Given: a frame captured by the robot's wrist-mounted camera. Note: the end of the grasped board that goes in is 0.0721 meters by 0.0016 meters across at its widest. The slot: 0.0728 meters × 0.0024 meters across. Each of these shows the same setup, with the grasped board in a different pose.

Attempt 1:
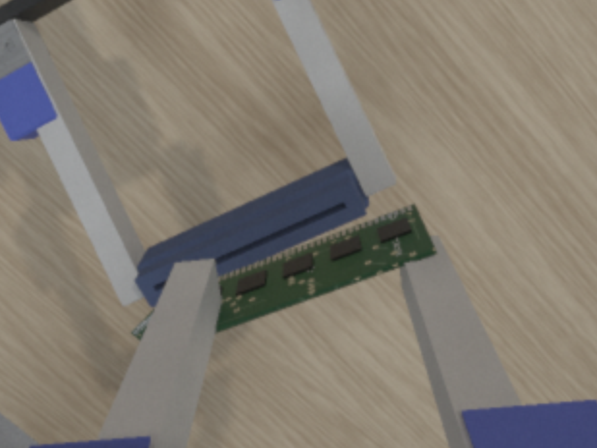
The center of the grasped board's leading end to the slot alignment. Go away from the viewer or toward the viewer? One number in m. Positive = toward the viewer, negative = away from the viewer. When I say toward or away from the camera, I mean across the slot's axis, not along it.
-0.0138
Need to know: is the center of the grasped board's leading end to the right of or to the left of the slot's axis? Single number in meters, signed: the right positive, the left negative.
0.0167
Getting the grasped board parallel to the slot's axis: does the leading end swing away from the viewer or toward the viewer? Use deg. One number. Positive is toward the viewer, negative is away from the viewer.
2
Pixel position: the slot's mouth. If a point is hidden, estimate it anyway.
[246, 248]
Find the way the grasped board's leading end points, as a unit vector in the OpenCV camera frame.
[0.05, -0.27, 0.96]

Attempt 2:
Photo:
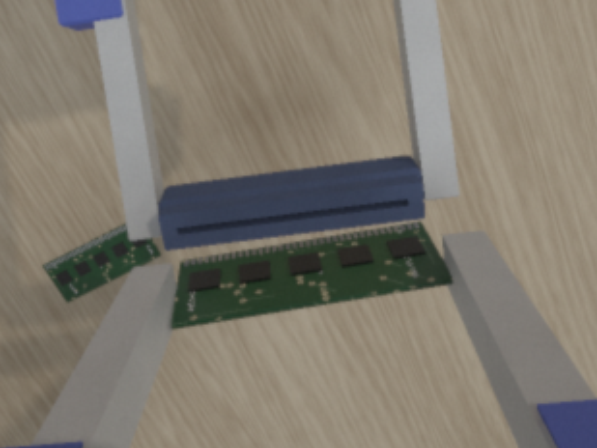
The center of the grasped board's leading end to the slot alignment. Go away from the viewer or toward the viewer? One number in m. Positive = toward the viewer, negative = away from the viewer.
0.0031
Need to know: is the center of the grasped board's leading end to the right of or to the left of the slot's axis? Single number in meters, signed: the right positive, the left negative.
0.0022
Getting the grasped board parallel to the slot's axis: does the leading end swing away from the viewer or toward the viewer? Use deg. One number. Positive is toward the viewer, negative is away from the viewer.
-3
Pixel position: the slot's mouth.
[291, 217]
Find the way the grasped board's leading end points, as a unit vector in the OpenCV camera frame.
[-0.05, -0.36, 0.93]

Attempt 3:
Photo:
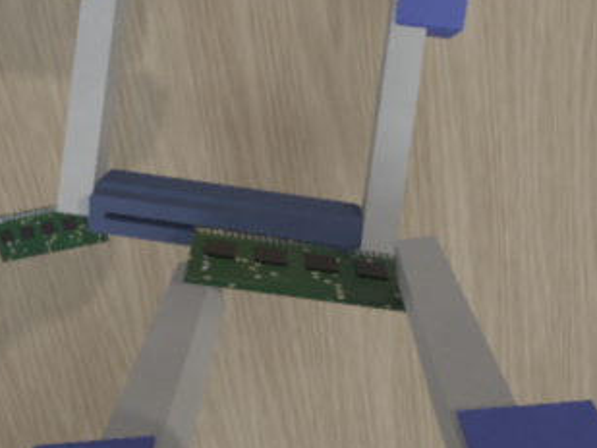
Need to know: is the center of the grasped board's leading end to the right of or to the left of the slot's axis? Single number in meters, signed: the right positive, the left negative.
0.0285
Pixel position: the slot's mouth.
[221, 232]
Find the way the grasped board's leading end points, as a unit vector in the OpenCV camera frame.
[-0.02, -0.28, 0.96]
